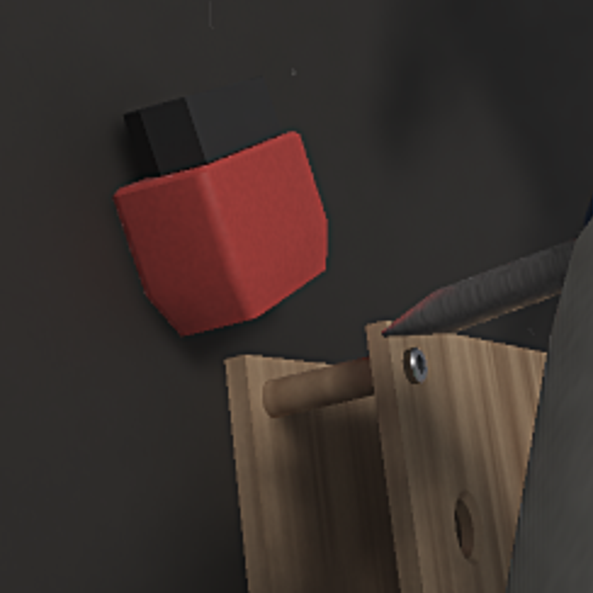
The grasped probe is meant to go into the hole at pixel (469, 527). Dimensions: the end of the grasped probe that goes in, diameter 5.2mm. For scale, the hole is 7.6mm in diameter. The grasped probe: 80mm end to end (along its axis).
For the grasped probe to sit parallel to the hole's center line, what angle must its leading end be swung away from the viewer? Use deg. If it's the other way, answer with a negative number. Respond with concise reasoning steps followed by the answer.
Leading end at (383, 334)
20 mm back along its center line: (540, 275)
If it were straight, that would be at (549, 294)
The difference has a component of 3.2 px toward the viewer
At about 2.69 px/mm, that's 3.2 / 2.69 = 1.2 mm
Its back end leans asin(1.2 / 20) = 3° that way, so its leading end points away from the viewer
Final answer: -3
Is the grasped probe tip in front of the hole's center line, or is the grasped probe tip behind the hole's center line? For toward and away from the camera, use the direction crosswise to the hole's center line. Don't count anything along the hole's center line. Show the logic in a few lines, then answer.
Leading end at (383, 334), hole at (469, 527)
Gap along the axis ≈ 5.0 mm
Pushed straight in, it lands at (342, 343)
Its miss has a component of 93.1 px toward the viewer
Scale that way ≈ 3.33 px/mm
Offset = 93.1 / 3.33 = 28.0 mm
Final answer: In front
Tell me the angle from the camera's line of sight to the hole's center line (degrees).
68 deg
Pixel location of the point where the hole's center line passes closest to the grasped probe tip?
(505, 519)
